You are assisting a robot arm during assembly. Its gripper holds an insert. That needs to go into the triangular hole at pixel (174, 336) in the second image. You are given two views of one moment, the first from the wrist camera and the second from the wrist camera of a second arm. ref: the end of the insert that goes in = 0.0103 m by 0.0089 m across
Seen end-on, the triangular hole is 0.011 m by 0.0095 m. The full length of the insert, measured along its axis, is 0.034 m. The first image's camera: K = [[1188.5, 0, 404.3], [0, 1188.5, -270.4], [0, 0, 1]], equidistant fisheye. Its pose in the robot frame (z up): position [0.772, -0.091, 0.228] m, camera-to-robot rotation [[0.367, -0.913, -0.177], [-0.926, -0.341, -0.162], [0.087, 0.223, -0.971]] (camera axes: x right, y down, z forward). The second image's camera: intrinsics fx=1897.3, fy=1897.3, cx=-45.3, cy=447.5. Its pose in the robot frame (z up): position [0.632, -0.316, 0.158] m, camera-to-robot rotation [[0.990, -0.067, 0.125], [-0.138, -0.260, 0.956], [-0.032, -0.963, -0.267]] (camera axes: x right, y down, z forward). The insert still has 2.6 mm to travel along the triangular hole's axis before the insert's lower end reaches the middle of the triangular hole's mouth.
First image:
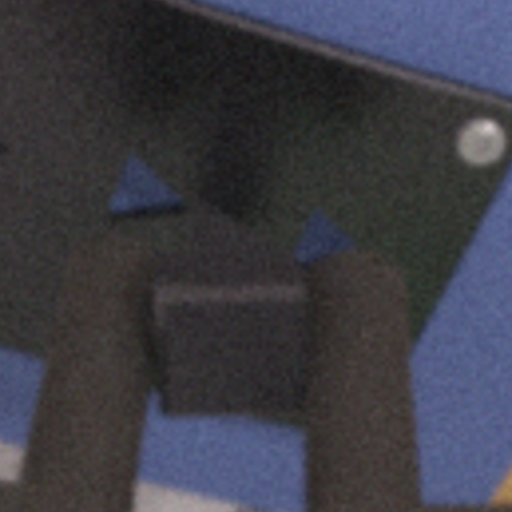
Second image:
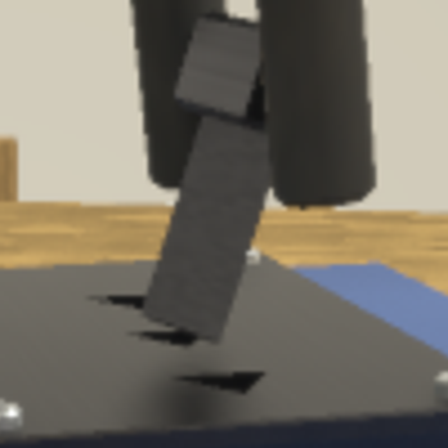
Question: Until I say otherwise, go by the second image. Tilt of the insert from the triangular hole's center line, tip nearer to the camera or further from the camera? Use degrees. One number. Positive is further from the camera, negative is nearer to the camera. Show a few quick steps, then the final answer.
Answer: If it were straight, the insert would be seen about 78° from end-on
It's seen about 84° from end-on
Its back end leans 84 - 78 = 6° further from the camera, so its tip points nearer to the camera
Answer: -6
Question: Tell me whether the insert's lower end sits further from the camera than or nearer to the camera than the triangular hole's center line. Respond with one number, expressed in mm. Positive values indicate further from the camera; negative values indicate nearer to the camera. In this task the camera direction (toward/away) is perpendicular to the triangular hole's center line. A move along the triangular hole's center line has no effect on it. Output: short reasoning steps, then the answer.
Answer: The second image: tip at [190, 331], triangular hole at [174, 336]
The first image: tip at [218, 236], triangular hole at [143, 196]
Let g be the gap along the axis, d the offset away from the second image's camera, and s the offset to the right in the second image
s ≈ 1.8 mm
In the second image it looks 0.5 mm out along the axis: 0.98 g + 0.21 d = 0.5
In the first image it looks 9.5 mm across the axis (right is positive): -0.93 d + 0.38 s = 9.5
Solving: g = 2.5 mm, d = -9.5 mm
Answer: -9.5
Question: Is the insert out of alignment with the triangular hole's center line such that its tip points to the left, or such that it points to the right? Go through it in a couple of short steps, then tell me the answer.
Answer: Tip at [190, 331]
20 mm back along its center line: [245, 159]
If it were straight, that would be at [190, 153]
The difference has a component of 55.1 px to the right
At about 9.18 px/mm, that's 55.1 / 9.18 = 6.0 mm
Its back end leans asin(6.0 / 20) = 17° that way, so its tip points to the left
Answer: left
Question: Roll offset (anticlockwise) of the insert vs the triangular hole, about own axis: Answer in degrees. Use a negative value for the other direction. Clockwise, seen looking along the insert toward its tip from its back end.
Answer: 18
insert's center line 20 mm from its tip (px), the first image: [225, 300]
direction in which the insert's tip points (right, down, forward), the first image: [-0.18, 0.08, 0.98]
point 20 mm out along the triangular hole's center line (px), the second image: [174, 165]
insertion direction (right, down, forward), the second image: [0.03, 0.96, 0.27]
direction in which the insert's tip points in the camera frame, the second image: [-0.28, 0.94, 0.20]
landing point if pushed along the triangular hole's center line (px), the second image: [190, 354]
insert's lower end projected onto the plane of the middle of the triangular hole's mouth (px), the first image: [219, 223]
